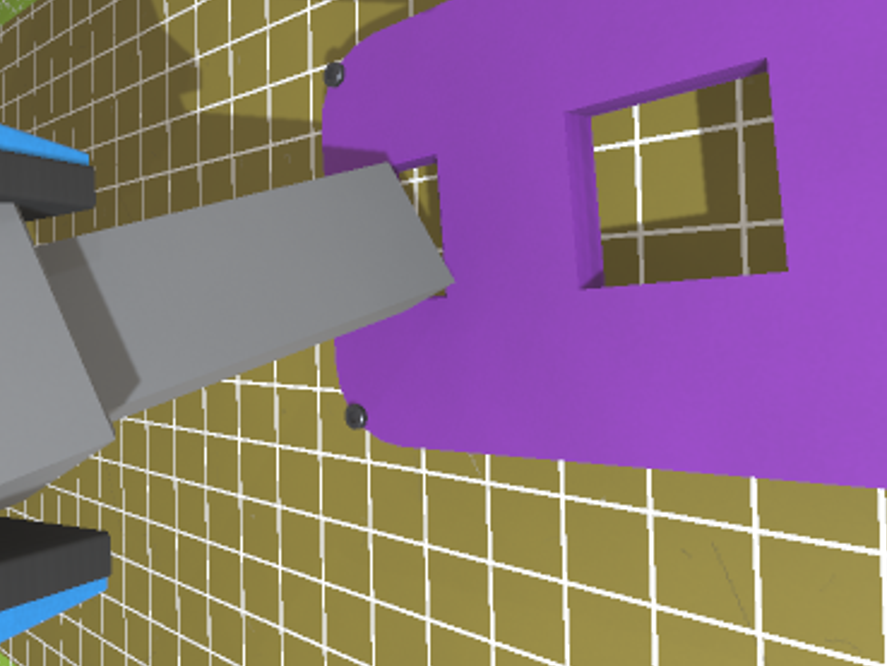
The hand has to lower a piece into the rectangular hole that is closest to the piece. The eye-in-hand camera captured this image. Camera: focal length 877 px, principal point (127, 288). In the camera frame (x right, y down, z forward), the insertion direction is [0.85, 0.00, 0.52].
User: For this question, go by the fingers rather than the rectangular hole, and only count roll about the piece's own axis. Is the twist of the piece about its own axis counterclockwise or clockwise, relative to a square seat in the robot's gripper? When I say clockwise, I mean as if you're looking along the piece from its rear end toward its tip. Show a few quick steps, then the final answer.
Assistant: Across its tip, its midline runs from (364, 180) to (428, 297)
Square in the fingers, that would run from (380, 172) to (411, 302)
So it's rolled about 20° counterclockwise
Final answer: Counterclockwise
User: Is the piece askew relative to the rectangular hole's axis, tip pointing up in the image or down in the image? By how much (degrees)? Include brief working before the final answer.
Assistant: Tip at (396, 237)
50 mm back along its center line: (194, 300)
If it were straight, that would be at (184, 229)
The difference has a component of 70.6 px down in the image
At about 6.11 px/mm, that's 70.6 / 6.11 = 11.6 mm
Its rear end leans asin(11.6 / 50) = 13° that way, so its tip points up in the image
Final answer: Up, 13 degrees
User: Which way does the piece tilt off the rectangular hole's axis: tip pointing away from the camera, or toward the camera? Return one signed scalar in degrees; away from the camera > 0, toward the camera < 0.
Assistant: +2
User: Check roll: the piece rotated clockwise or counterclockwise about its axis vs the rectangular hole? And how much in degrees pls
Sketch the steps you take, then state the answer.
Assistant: Across its tip, its midline runs from (364, 180) to (428, 297)
Matched to the rectangular hole, that would run from (380, 172) to (411, 302)
So it's rolled about 20° counterclockwise
Final answer: Counterclockwise, 20 degrees
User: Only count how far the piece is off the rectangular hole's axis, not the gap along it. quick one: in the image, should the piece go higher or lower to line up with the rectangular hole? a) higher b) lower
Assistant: a
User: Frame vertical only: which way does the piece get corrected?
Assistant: Toward the top
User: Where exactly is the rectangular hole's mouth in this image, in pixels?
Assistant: (407, 229)
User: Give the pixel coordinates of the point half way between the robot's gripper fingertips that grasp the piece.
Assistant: (47, 369)
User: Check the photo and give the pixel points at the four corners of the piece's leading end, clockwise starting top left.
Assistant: (342, 198), (388, 161), (455, 282), (403, 311)
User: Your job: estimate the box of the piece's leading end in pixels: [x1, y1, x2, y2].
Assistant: [342, 161, 455, 311]
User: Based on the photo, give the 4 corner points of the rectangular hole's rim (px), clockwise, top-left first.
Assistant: (373, 169), (433, 153), (444, 295), (381, 300)
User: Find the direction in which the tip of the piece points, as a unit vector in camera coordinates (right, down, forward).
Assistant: [0.82, -0.23, 0.52]
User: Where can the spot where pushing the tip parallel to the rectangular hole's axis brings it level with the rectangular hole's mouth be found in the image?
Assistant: (411, 238)
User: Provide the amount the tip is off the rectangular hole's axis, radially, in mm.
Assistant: 2.1 mm
